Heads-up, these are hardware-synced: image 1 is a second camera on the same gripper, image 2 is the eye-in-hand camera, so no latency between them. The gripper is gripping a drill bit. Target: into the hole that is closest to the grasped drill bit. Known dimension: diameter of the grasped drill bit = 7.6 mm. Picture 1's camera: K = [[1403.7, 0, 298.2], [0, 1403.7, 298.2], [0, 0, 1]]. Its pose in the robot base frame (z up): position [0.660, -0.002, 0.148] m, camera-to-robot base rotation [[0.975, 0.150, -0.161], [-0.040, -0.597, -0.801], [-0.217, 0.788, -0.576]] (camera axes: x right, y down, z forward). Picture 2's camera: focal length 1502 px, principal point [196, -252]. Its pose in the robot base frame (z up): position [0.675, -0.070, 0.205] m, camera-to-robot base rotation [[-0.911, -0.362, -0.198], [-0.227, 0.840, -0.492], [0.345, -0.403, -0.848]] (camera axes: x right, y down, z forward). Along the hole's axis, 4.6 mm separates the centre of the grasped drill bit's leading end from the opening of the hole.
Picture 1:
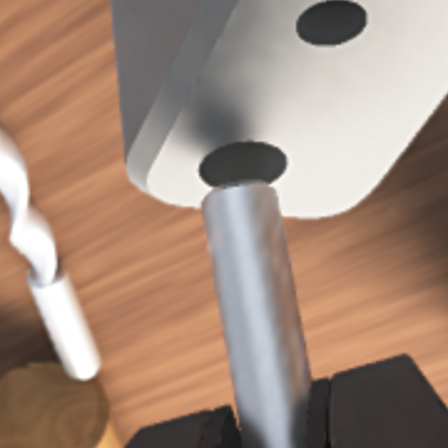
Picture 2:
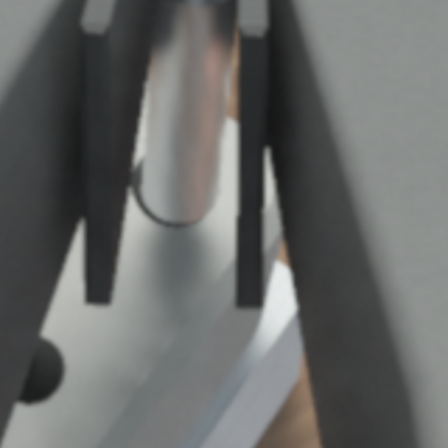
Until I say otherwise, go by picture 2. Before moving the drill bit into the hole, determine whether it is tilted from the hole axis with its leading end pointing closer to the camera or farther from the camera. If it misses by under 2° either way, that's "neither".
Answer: Closer
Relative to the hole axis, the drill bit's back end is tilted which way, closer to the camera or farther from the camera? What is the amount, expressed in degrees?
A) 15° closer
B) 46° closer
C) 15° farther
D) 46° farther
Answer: C
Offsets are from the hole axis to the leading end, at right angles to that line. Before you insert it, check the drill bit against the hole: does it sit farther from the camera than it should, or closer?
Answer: Closer
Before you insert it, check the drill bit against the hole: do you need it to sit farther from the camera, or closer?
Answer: Farther
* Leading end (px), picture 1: [237, 190]
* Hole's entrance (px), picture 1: [243, 167]
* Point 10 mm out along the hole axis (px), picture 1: [255, 252]
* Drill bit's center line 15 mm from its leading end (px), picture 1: [264, 339]
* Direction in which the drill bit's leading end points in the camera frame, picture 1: [-0.18, -0.96, 0.22]
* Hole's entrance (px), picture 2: [175, 183]
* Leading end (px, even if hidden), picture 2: [179, 195]
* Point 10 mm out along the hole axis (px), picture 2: [179, 142]
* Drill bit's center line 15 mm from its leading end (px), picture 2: [188, 92]
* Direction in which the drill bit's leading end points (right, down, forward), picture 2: [-0.06, 0.81, 0.59]
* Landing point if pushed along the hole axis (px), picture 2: [178, 213]
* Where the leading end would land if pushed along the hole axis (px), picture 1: [232, 151]
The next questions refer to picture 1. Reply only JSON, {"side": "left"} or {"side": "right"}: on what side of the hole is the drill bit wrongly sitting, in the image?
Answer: {"side": "left"}
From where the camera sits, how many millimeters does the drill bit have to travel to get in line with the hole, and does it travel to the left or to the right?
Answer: 0.9 mm, to the right
